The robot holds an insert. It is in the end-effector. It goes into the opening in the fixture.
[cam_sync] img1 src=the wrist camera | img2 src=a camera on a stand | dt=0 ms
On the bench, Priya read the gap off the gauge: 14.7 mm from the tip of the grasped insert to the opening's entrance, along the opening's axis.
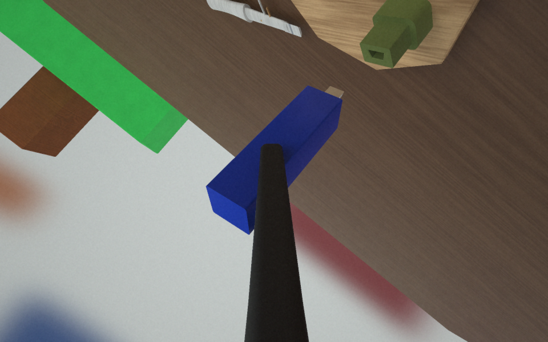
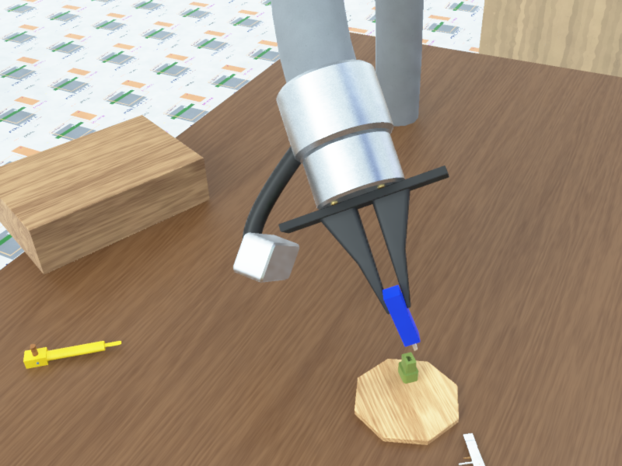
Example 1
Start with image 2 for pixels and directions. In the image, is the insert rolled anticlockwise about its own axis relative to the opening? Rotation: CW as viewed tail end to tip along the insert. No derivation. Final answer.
no
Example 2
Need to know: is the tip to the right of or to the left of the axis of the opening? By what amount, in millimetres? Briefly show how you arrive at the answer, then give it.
Tip at (415, 348), opening at (409, 358)
Gap along the axis ≈ 14.7 mm
Pushed straight in, it lands at (414, 362)
Its miss has a component of 5.8 px to the right
Scale that way ≈ 1.39 px/mm
Offset = 5.8 / 1.39 = 4.2 mm
Final answer: right, 4.2 mm
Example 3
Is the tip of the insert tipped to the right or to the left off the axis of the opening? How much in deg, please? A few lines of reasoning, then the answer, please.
Tip at (415, 348)
50 mm back along its center line: (392, 295)
If it were straight, that would be at (419, 296)
The difference has a component of 27.5 px to the left
At about 1.5 px/mm, that's 27.5 / 1.5 = 18.3 mm
Its tail end leans asin(18.3 / 50) = 21° that way, so its tip points to the right
Final answer: right, 21 deg
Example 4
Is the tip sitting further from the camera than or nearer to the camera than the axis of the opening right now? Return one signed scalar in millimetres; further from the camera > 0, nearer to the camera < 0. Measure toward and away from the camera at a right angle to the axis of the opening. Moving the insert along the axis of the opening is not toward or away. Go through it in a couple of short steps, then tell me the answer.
Image 2: tip at (415, 348), opening at (409, 358)
Image 1: tip at (336, 91), opening at (376, 55)
Let g be the gap along the axis, d the offset away from image 2's camera, and s the offset to the right in image 2
s ≈ 4.2 mm
In image 2 it looks 7.4 mm out along the axis: 0.68 g + 0.73 d = 7.4
In image 1 it looks 15.0 mm out along the axis: 0.84 g - 0.12 d + 0.53 s = 15.0
Solving: g = 14.7 mm, d = -3.6 mm
Final answer: -3.6
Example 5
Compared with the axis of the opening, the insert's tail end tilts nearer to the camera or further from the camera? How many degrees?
further, 3 deg
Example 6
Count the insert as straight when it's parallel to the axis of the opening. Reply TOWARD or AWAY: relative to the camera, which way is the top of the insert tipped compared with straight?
AWAY
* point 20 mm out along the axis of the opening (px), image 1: (337, 104)
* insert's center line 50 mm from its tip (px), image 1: (235, 202)
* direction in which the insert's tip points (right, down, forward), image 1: [0.57, -0.65, 0.51]
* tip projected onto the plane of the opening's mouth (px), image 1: (364, 57)
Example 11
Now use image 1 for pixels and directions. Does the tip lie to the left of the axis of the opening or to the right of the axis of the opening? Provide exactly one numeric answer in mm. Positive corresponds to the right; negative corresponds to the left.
-2.5
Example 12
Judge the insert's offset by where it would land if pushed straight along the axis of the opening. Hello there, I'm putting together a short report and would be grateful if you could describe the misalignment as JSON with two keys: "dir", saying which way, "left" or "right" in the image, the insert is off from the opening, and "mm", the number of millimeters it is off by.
{"dir": "left", "mm": 2.5}
